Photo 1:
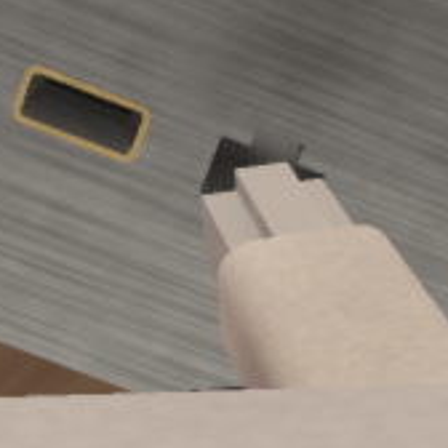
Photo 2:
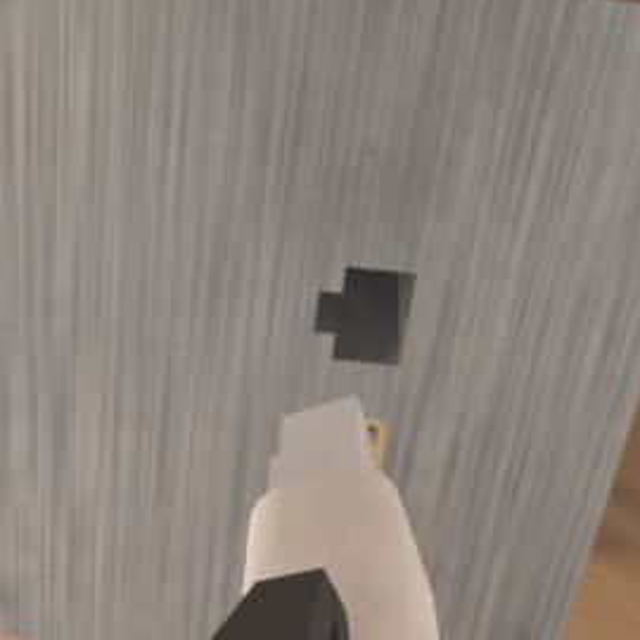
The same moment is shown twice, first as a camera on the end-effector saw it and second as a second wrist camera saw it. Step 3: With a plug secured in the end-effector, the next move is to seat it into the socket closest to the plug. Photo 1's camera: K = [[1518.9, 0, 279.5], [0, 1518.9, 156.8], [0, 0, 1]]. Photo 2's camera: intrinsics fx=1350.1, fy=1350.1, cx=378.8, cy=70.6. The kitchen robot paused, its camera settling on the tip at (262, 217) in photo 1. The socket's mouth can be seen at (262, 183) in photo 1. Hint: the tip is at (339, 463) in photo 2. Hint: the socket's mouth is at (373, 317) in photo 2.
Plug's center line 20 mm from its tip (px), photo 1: (320, 315)
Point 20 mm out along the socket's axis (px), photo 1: (250, 245)
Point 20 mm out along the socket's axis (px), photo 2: (373, 472)
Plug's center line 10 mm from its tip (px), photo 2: (341, 526)
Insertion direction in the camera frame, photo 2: [0.00, -0.51, 0.86]
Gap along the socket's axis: 19.5 mm
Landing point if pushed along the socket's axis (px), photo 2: (344, 313)
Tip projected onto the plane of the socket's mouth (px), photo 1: (272, 159)

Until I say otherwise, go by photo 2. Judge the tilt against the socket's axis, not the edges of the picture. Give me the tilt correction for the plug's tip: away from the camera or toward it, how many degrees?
Toward the camera, 18.2°

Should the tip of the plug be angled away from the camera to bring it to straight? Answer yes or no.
no

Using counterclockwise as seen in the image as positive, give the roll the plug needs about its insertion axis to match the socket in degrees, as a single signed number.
-24.4

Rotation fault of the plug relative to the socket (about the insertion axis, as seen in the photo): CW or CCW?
CCW

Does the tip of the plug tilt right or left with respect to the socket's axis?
Left

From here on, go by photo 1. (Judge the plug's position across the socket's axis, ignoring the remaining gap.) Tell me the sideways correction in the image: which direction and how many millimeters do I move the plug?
Left, 0.7 mm

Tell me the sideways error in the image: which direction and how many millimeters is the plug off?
Right, 0.7 mm
